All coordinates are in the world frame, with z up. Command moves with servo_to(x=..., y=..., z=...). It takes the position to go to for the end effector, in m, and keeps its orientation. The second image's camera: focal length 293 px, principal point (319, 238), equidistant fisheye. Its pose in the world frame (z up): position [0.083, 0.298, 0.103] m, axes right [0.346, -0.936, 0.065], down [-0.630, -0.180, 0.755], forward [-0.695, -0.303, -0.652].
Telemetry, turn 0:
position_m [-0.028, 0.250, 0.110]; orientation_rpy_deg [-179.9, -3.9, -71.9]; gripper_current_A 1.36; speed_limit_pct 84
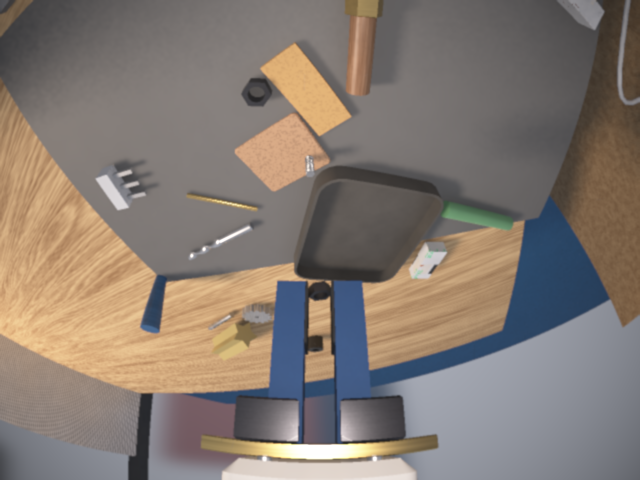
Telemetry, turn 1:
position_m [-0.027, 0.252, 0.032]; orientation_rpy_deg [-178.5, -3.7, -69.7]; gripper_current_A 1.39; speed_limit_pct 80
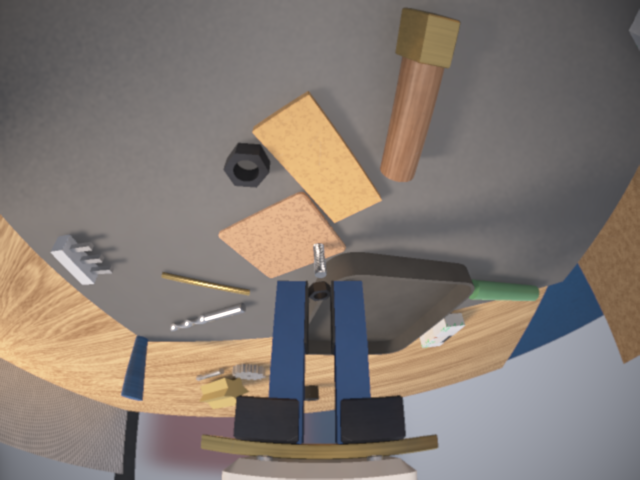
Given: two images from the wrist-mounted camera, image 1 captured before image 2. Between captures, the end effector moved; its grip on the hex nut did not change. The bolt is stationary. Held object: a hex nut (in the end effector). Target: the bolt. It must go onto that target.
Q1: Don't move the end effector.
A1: servo_to(x=-0.027, y=0.252, z=0.032)
